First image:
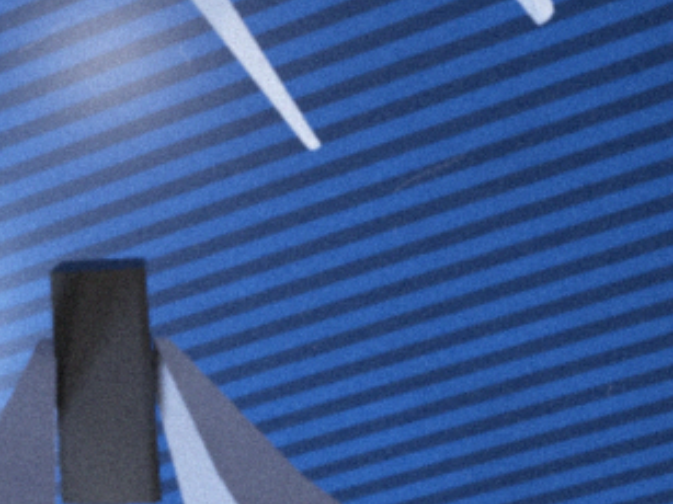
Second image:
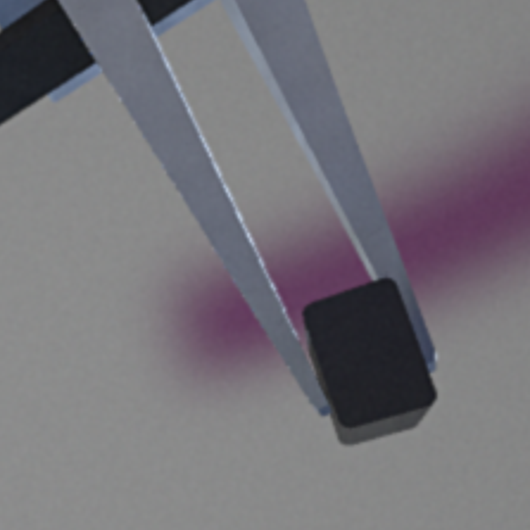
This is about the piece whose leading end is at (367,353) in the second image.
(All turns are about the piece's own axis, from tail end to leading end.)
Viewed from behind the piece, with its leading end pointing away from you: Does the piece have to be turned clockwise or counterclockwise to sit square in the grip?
Clockwise
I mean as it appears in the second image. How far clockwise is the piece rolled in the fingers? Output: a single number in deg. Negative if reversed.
6
